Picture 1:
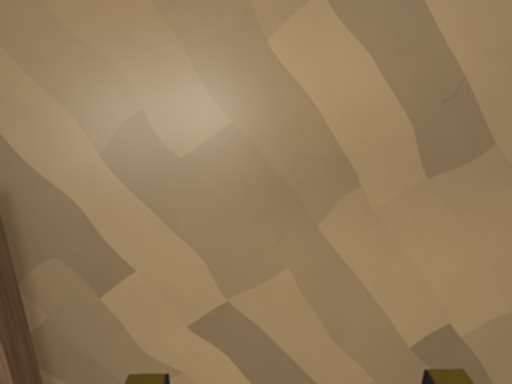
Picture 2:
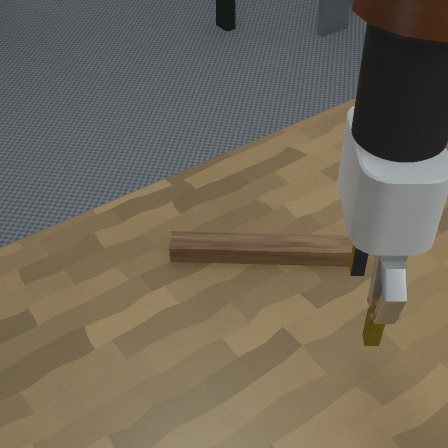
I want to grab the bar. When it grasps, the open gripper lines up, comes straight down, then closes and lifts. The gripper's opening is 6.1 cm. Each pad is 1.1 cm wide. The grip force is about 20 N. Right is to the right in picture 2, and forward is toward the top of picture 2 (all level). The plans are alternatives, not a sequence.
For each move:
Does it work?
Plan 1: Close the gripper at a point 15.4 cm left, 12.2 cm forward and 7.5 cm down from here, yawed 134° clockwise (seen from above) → No.
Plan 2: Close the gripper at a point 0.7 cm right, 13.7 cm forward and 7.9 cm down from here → Yes.
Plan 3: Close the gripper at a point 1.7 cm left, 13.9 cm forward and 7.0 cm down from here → Yes.
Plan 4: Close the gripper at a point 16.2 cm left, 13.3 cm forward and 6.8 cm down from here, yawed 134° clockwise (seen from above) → No.
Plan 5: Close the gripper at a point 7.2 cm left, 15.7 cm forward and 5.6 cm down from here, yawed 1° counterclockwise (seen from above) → No.
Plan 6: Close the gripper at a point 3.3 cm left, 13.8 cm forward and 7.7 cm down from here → Yes.
